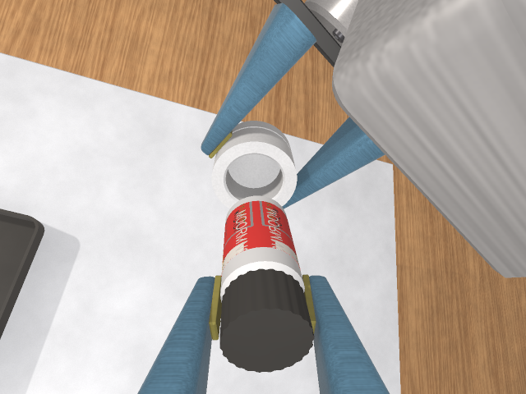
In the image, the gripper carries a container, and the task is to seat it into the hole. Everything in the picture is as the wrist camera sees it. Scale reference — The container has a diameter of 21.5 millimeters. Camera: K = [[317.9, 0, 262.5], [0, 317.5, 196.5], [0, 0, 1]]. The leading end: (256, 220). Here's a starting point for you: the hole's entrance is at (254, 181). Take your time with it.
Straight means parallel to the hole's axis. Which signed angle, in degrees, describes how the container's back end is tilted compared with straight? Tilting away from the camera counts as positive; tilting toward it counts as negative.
-6°
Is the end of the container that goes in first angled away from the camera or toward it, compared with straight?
away
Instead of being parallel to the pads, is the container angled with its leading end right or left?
Left
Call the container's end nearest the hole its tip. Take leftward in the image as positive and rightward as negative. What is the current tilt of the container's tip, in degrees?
2°
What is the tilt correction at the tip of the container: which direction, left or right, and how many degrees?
Right, 2°
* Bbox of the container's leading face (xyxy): [231, 198, 280, 240]
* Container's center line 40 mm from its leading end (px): (264, 307)
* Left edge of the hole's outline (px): (225, 181)
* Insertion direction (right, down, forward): [-0.03, -0.55, 0.84]
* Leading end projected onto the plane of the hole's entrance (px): (255, 181)
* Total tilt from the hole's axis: 6°
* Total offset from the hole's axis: 0.0004 m
